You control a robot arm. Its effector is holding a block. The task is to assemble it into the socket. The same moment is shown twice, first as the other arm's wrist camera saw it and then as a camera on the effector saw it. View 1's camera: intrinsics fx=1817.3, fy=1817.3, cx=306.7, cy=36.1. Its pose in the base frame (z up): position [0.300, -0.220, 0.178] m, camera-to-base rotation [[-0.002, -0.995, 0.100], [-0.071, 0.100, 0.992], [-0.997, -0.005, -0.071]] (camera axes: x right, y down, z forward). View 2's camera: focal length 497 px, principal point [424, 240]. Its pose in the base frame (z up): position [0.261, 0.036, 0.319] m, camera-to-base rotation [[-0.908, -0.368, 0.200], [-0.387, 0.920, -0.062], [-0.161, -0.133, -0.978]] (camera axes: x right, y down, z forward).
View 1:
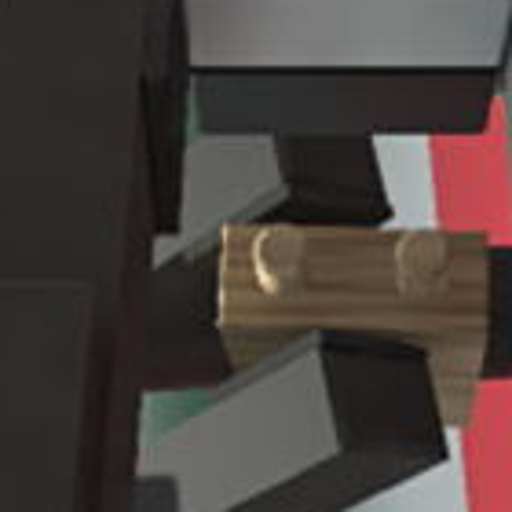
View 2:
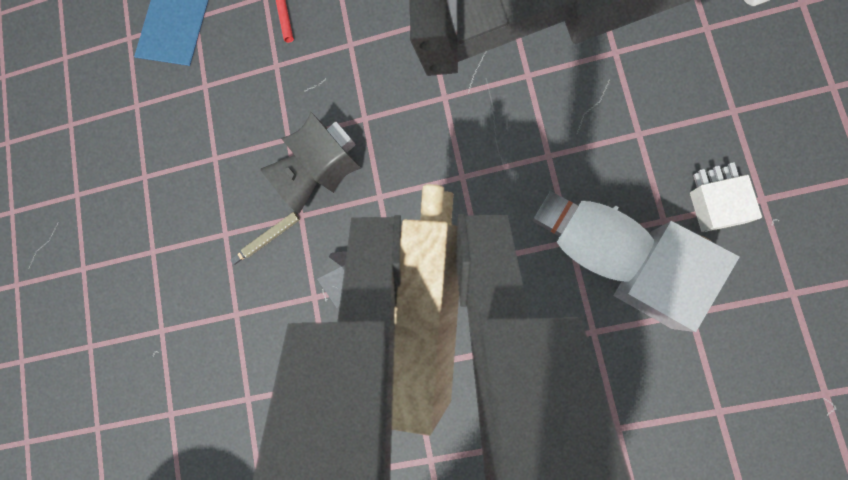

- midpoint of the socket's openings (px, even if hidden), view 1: [342, 83]
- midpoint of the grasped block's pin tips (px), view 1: [352, 250]
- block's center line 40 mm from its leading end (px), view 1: [357, 329]
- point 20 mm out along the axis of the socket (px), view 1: [339, 166]
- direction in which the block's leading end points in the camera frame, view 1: [-0.04, -0.39, -0.92]
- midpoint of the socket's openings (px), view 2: [435, 57]
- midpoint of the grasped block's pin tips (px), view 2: [439, 189]
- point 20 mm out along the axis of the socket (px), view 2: [437, 114]
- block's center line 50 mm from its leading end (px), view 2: [428, 336]
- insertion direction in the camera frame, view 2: [-0.02, -1.00, 0.07]
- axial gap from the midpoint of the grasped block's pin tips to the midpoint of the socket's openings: 45.1 mm
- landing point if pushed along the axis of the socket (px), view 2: [436, 60]
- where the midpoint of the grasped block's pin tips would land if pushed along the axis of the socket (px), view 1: [361, 82]

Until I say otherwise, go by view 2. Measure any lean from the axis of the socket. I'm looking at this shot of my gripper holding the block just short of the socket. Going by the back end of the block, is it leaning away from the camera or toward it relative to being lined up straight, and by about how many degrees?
Away from the camera, 3°

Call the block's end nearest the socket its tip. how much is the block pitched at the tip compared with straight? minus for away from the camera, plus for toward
+3°

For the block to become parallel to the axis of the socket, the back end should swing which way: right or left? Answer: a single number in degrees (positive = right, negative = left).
6

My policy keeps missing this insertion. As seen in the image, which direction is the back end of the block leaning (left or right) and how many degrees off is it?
Left, 6 degrees

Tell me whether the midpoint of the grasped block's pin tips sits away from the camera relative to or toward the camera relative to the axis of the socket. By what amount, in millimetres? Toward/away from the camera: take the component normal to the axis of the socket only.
away, 2.0 mm

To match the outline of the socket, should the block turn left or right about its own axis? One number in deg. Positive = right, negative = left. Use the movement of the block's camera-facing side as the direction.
2

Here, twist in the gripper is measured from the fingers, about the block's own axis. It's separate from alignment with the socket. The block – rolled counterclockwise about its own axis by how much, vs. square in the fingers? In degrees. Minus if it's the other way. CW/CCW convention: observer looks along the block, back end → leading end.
14
